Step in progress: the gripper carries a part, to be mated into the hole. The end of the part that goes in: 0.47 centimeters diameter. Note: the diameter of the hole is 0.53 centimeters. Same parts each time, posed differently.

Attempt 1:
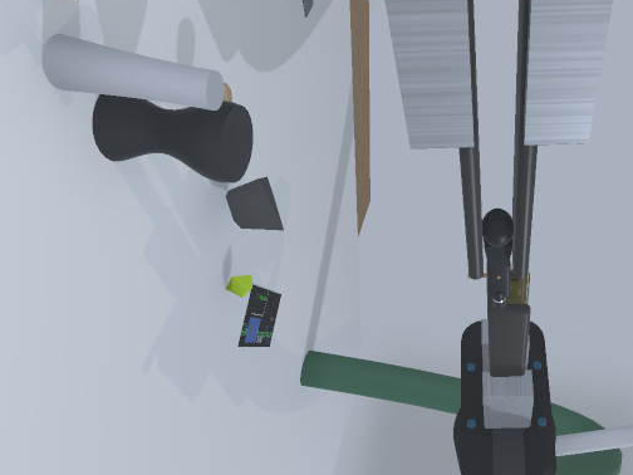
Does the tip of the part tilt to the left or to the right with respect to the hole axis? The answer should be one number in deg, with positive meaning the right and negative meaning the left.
1
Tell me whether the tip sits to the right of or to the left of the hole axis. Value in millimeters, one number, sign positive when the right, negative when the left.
-5.6
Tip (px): (499, 305)

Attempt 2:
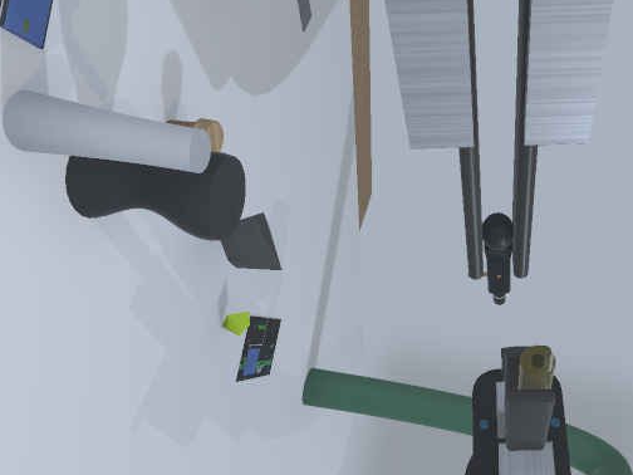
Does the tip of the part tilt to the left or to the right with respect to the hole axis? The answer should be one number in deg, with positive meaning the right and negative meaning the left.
0
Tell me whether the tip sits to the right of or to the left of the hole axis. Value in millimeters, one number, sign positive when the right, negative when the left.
-15.1
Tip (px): (499, 299)

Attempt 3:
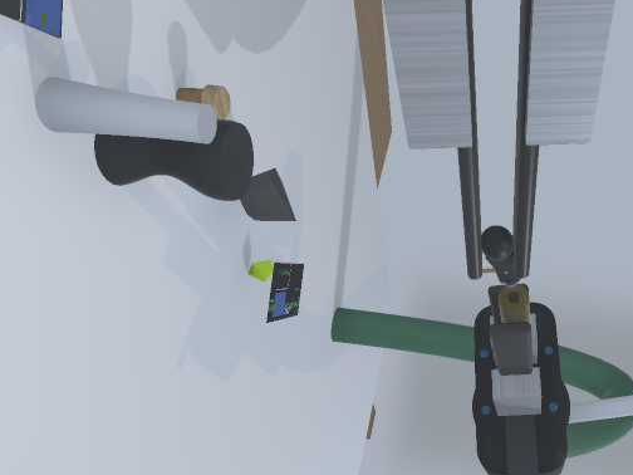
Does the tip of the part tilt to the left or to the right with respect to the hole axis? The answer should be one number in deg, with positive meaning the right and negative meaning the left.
4
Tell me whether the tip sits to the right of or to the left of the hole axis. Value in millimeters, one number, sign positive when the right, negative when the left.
-0.1
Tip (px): (512, 284)

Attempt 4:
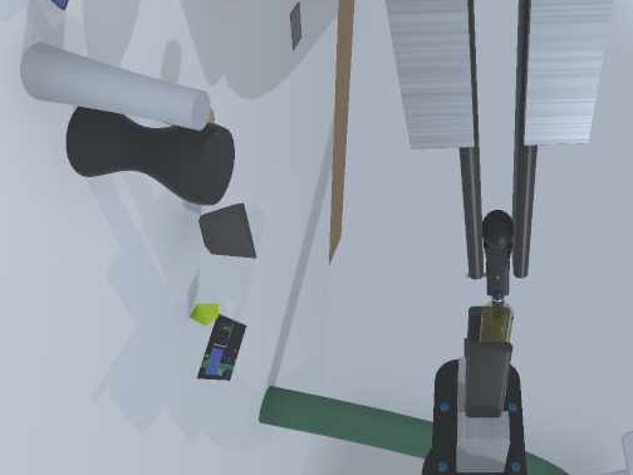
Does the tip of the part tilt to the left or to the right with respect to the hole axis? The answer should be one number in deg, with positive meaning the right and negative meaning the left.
4
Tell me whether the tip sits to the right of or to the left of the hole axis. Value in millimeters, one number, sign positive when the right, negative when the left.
-0.4
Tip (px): (497, 303)

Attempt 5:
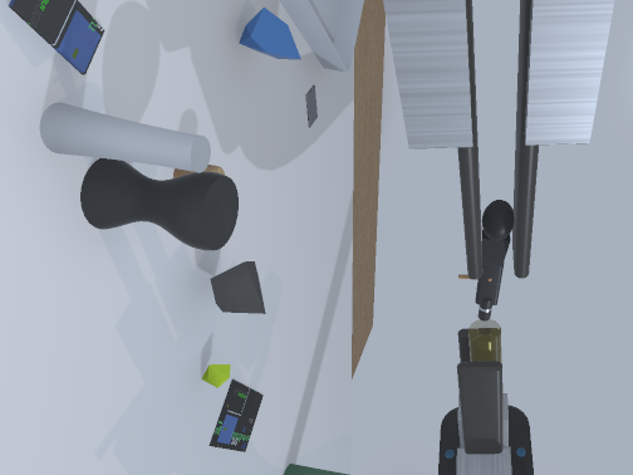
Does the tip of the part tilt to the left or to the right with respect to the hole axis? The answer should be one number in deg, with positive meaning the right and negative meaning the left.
-7
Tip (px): (484, 316)

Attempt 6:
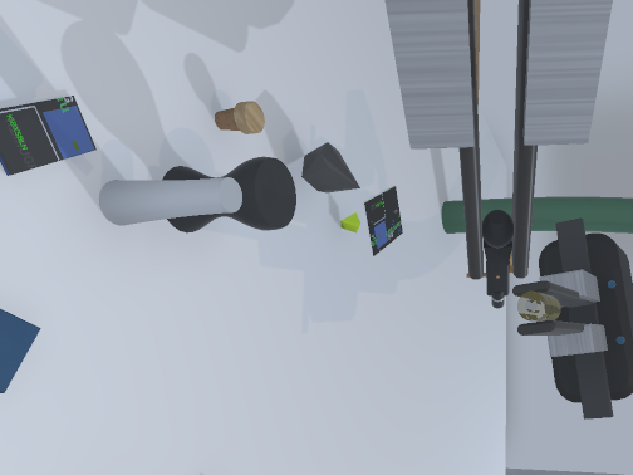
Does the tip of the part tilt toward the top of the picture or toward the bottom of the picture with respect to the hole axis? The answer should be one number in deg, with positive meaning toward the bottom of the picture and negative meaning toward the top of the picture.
32
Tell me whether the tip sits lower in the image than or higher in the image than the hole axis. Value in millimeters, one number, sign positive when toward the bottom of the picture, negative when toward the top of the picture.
1.3
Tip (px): (497, 303)

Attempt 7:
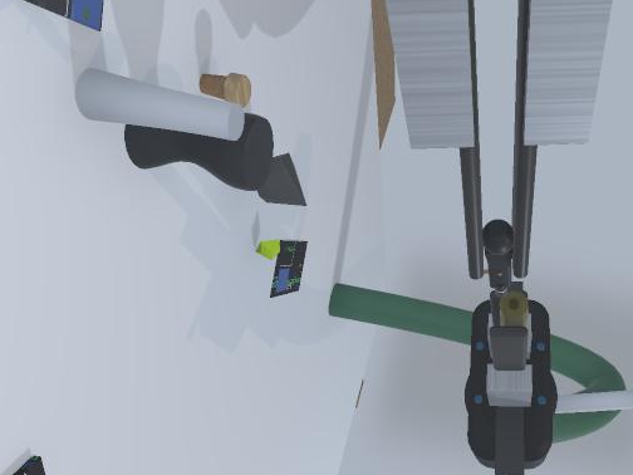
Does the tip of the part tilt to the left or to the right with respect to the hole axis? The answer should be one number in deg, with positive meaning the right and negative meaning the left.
0
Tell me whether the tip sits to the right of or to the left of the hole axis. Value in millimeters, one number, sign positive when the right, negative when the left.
-5.0
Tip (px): (501, 292)

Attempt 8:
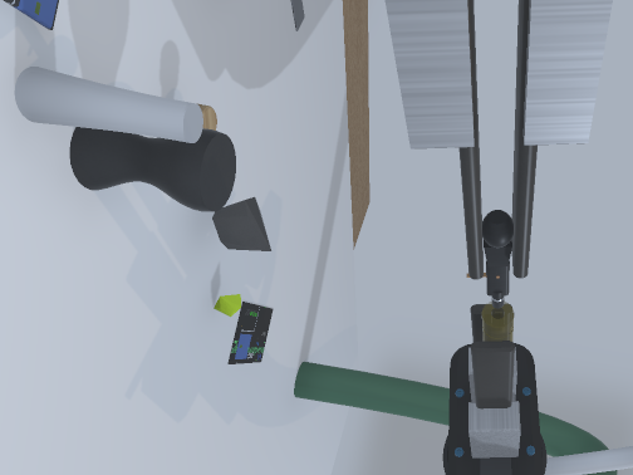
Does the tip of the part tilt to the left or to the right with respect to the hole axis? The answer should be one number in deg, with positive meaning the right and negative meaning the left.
0
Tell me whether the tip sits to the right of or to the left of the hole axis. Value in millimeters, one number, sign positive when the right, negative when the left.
0.0
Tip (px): (497, 303)
